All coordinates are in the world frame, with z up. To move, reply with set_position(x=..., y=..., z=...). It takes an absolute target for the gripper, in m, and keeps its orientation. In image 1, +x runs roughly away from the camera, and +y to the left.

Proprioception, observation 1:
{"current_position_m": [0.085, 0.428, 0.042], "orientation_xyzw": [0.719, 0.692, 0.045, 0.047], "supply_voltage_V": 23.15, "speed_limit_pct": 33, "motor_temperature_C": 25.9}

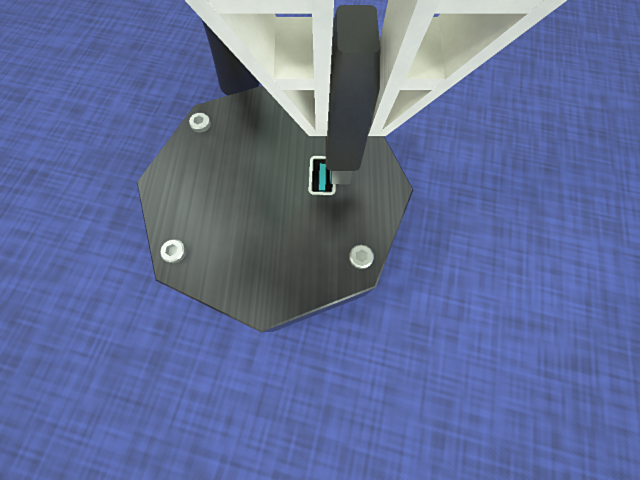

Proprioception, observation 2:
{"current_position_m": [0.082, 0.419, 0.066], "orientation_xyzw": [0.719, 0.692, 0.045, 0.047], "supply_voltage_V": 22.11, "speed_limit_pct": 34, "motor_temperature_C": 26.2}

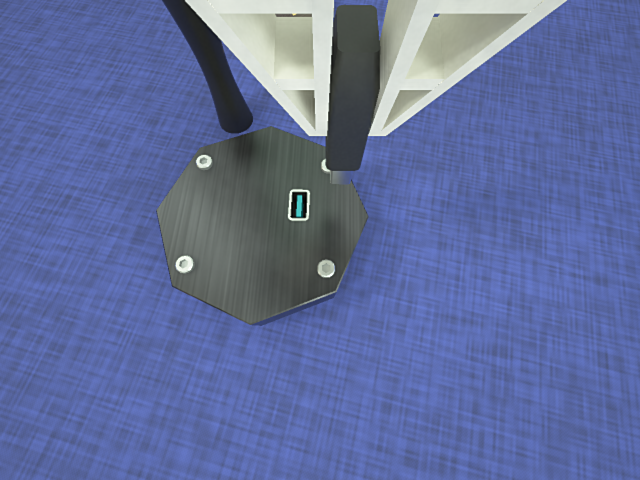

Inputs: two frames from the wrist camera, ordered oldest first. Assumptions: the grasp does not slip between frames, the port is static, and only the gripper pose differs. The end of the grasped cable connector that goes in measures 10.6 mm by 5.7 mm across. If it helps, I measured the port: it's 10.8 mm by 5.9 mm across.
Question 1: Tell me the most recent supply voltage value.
22.11 V
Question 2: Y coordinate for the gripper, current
0.419 m
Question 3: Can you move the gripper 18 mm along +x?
set_position(x=0.100, y=0.419, z=0.066)
